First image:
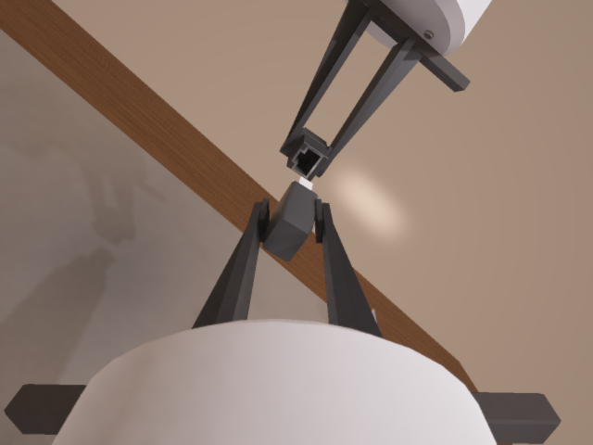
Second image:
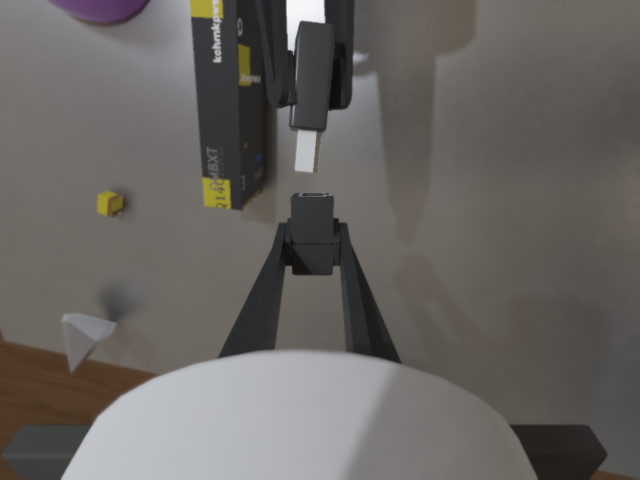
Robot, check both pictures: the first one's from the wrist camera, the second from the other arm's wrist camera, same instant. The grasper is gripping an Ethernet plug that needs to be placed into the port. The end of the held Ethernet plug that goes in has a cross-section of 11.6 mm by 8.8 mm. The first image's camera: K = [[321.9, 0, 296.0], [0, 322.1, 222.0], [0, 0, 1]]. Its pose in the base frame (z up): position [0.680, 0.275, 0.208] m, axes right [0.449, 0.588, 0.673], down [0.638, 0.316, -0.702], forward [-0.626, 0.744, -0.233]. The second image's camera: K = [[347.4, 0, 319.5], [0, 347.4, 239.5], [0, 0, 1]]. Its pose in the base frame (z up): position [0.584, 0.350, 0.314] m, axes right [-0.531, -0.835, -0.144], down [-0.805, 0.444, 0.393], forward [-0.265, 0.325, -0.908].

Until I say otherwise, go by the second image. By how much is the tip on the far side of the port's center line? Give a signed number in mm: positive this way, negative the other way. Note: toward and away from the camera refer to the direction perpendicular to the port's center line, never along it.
10.6
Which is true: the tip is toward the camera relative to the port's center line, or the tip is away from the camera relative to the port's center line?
away
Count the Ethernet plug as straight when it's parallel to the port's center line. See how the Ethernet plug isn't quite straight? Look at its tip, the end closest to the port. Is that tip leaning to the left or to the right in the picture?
Left
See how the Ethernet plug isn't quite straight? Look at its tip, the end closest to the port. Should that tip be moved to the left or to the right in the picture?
Right
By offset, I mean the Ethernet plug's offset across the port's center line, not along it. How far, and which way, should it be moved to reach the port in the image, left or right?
3.3 mm right
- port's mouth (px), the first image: (307, 162)
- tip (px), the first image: (300, 189)
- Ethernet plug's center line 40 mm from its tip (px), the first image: (288, 228)
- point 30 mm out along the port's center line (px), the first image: (306, 188)
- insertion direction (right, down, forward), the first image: [0.04, -0.51, 0.86]
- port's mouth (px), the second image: (312, 194)
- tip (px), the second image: (303, 171)
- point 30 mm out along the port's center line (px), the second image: (312, 105)
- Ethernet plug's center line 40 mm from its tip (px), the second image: (313, 58)
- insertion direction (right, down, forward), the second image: [0.00, 0.98, 0.22]
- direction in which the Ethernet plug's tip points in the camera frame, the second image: [-0.10, 0.97, 0.22]
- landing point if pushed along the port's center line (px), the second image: (303, 192)
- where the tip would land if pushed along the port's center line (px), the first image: (301, 182)
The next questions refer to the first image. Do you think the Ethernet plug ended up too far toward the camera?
No
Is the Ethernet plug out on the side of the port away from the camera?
Yes
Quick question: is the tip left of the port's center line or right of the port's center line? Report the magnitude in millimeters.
left, 2.4 mm
